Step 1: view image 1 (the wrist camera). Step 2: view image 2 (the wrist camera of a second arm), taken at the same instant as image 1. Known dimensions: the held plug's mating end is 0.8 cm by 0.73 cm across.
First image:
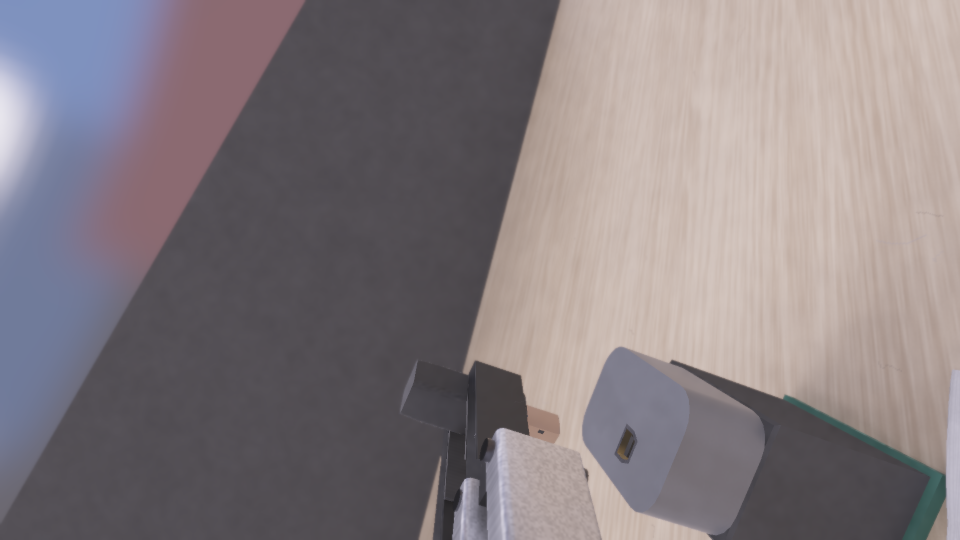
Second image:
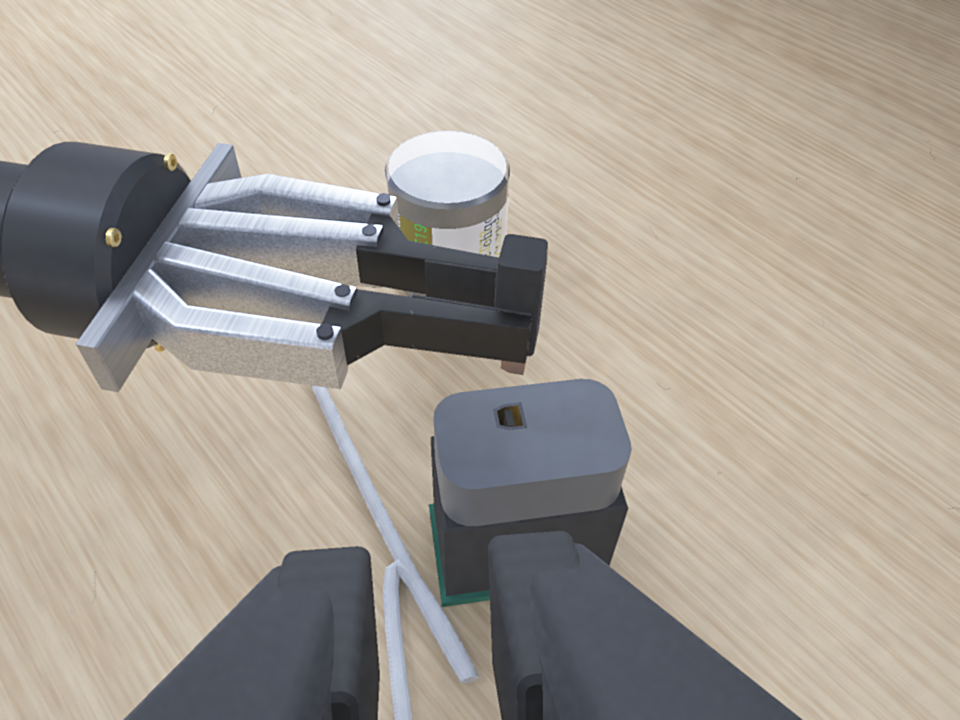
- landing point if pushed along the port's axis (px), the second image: (510, 408)
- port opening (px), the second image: (509, 416)
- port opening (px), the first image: (626, 445)
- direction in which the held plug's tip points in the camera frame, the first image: [0.93, 0.34, 0.17]
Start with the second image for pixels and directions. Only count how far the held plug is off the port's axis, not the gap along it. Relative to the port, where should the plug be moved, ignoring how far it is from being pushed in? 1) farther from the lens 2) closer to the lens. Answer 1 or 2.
2
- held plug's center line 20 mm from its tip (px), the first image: (493, 413)
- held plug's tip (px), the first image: (554, 433)
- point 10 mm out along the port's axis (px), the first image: (597, 436)
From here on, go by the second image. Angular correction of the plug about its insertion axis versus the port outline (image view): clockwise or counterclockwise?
counterclockwise
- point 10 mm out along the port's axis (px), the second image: (511, 398)
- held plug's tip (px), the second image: (513, 364)
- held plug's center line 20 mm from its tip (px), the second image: (517, 320)
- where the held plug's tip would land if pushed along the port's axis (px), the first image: (621, 454)
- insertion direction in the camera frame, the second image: [-0.02, 0.64, 0.77]
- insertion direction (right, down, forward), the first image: [0.93, 0.34, 0.17]
